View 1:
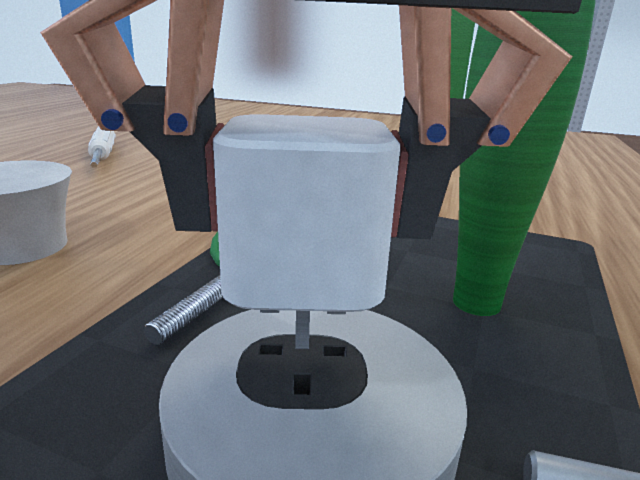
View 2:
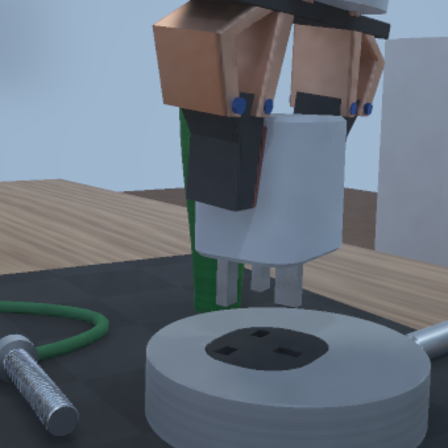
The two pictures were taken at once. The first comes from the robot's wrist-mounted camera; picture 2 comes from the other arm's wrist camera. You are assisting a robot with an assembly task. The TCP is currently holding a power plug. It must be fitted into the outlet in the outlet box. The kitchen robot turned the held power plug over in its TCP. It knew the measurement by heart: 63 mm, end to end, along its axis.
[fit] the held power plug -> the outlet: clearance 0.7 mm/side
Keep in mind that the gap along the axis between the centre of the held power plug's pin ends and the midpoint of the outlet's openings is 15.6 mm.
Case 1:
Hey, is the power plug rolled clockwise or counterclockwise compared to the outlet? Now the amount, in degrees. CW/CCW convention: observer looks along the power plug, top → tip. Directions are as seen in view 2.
0 deg
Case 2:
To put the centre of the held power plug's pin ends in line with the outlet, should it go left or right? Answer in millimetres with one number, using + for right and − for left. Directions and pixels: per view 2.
0
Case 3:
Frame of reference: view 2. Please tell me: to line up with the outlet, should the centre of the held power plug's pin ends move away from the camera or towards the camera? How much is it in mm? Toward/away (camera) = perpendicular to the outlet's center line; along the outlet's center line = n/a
0 mm
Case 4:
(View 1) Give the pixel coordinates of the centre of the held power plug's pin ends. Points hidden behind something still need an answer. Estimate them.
(302, 327)
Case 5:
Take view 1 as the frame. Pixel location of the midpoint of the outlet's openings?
(302, 367)
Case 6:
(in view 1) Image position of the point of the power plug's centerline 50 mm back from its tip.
(306, 173)
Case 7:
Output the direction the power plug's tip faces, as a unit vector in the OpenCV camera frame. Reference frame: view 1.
[-0.04, 0.91, 0.41]
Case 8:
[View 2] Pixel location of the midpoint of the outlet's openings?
(267, 346)
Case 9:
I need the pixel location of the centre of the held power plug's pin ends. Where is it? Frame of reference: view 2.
(268, 301)
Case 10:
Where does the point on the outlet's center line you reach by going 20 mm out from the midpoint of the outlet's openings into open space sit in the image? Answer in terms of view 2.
(269, 288)
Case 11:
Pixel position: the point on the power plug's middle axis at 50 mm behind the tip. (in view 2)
(273, 152)
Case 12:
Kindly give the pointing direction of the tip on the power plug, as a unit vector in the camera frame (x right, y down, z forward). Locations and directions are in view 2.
[-0.03, 1.00, 0.09]
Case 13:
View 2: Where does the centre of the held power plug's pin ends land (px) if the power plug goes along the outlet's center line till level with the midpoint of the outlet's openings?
(266, 346)
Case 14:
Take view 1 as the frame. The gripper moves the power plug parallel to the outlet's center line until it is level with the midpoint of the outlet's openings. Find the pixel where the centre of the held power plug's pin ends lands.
(301, 367)
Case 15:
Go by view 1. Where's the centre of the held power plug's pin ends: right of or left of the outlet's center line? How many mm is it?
0 mm
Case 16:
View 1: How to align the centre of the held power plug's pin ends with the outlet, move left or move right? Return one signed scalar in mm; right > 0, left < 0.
0
